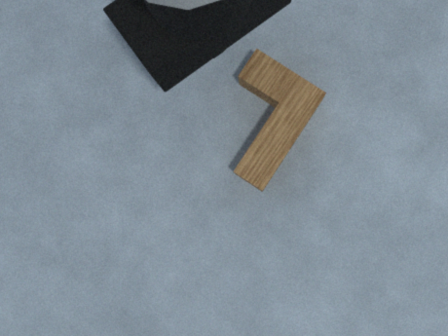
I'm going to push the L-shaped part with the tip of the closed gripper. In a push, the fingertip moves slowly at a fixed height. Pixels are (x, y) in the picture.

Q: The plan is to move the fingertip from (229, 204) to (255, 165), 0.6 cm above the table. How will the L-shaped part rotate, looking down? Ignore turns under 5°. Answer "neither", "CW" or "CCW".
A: neither
